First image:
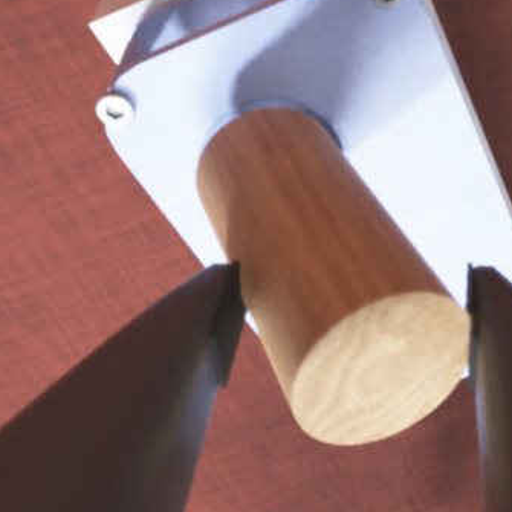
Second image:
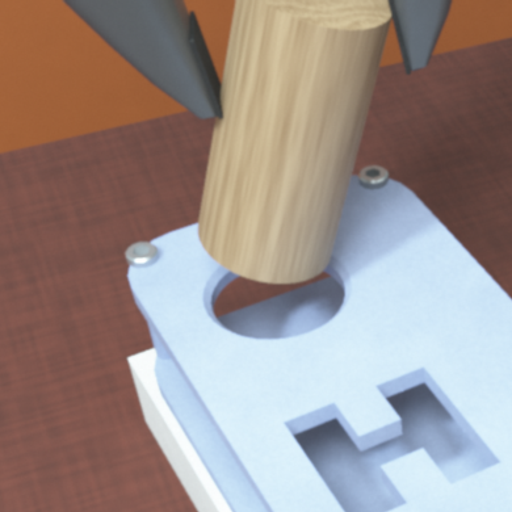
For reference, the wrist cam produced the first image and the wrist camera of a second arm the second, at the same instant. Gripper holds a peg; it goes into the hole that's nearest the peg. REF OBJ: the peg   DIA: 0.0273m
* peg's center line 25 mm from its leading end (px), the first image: (311, 245)
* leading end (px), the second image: (265, 240)
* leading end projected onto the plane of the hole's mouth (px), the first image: (268, 146)
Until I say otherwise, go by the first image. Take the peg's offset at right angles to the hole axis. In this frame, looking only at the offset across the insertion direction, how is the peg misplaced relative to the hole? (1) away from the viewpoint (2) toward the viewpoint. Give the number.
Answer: 2
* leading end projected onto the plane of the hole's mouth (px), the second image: (271, 277)
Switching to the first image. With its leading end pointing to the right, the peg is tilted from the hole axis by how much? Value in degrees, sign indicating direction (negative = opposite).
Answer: -17
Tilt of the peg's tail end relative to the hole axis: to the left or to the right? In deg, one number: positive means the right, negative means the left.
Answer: 17
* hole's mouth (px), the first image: (276, 164)
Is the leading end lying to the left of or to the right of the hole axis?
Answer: left
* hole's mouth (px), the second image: (277, 290)
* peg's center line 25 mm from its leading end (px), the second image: (287, 137)
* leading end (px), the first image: (267, 172)
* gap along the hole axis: 9.7 mm
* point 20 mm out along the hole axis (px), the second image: (264, 211)
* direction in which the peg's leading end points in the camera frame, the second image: [-0.30, 0.68, 0.67]
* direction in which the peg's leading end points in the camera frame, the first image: [-0.45, -0.52, 0.72]
